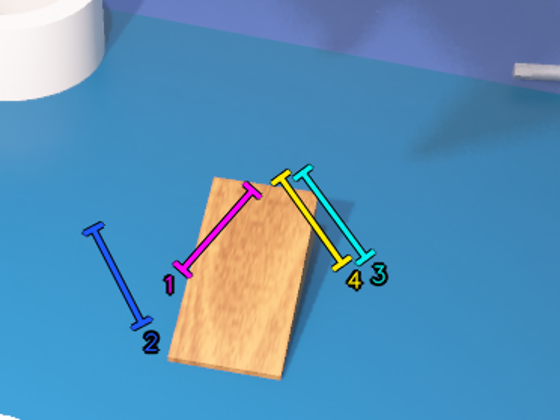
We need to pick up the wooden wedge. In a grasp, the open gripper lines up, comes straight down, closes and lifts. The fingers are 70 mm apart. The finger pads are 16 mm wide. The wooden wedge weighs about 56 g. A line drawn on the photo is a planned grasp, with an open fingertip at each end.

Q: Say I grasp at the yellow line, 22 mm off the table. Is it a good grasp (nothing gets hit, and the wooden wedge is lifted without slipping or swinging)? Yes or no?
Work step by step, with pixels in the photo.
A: Open fingertips: (280, 177) and (341, 263)
Way in: clear.
The fingers overlap it by 10 mm from their tips.
They meet a corner or a slope.
That's too steep for friction to hold.
Answer: No
